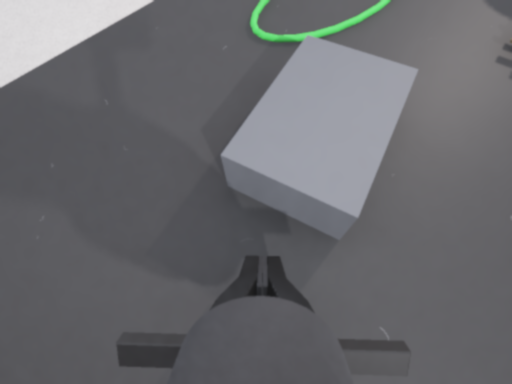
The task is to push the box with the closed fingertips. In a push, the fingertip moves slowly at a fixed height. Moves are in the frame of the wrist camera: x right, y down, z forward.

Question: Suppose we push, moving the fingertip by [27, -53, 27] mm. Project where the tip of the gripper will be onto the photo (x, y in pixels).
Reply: [300, 177]

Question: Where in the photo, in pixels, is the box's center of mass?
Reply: [322, 128]

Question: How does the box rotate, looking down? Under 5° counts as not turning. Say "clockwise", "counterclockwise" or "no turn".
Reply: no turn
